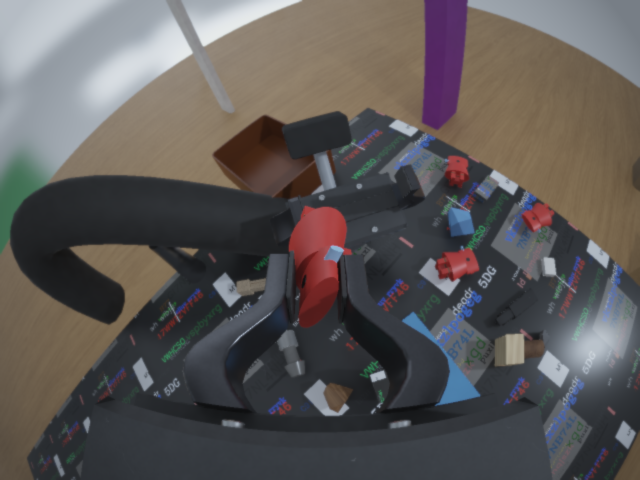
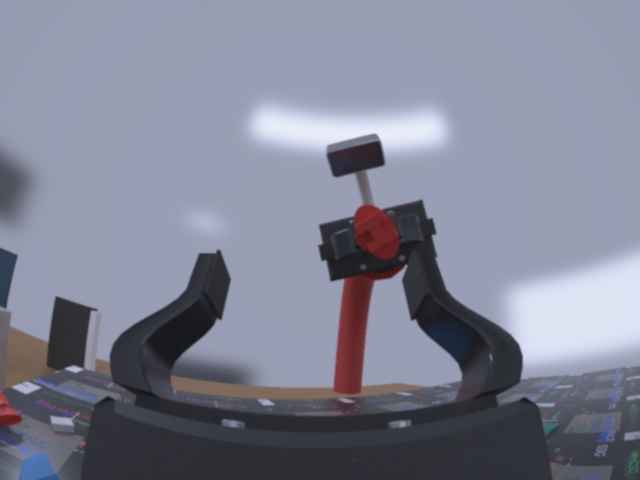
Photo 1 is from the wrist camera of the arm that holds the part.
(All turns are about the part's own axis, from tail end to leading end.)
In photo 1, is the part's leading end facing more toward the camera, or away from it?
away
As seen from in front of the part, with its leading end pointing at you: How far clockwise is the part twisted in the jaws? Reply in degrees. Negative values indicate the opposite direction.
-19.5
